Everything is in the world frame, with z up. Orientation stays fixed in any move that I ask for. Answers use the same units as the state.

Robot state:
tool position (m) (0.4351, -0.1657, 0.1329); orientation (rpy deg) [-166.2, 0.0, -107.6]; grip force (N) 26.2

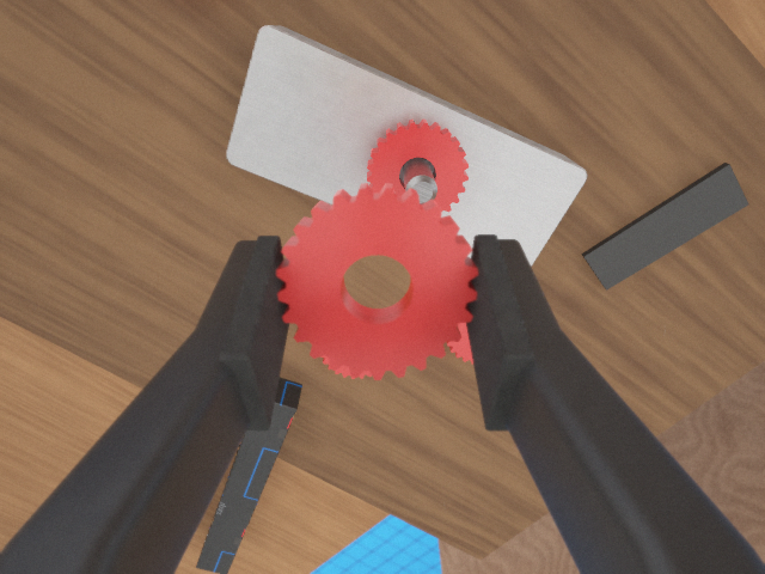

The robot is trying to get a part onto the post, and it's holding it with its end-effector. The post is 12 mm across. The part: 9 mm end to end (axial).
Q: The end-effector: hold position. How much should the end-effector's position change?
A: (0.0000, 0.0000, 0.0000)
